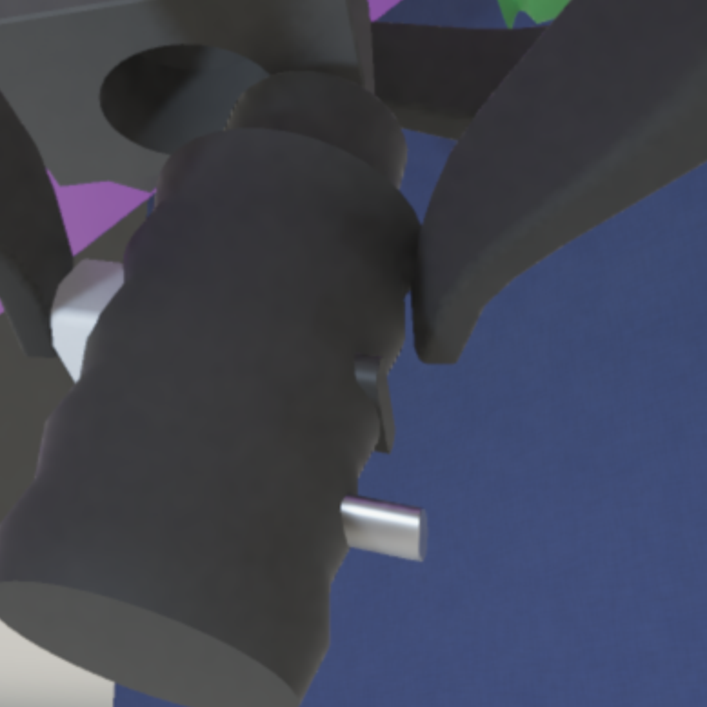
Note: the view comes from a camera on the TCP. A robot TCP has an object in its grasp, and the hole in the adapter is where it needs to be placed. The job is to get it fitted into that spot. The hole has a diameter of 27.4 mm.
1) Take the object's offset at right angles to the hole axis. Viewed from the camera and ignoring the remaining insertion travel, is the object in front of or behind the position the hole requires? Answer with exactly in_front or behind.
in_front

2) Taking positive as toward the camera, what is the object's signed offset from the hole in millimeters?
+0.8 mm

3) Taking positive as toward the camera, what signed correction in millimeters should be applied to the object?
-0.8 mm

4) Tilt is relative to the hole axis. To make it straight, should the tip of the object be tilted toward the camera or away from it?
The tip should be tilted 7° toward the camera.

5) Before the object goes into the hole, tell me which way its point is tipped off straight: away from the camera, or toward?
Away

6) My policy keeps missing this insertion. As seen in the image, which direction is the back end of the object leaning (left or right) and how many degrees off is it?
Left, 16 degrees

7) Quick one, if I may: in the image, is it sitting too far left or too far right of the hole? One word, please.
right
